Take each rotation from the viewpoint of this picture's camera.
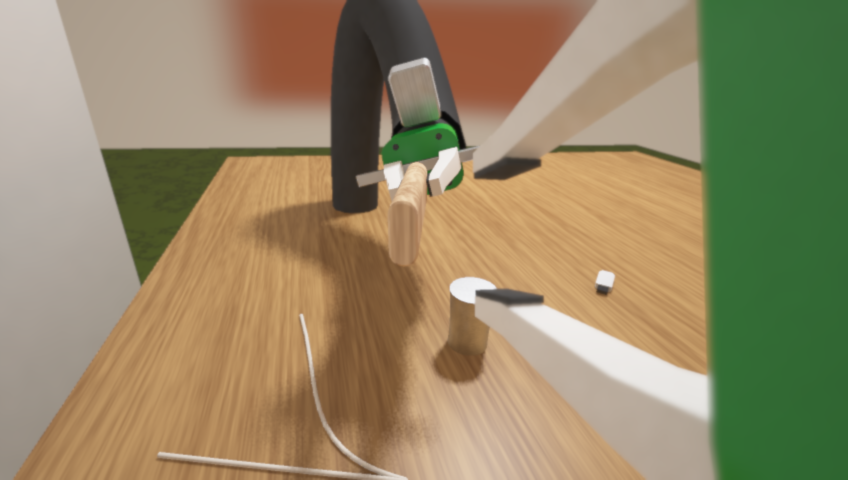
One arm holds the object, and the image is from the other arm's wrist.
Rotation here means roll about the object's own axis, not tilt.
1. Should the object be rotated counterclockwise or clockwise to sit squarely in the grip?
counterclockwise
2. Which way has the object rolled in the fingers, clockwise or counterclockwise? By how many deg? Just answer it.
clockwise, 13.6°
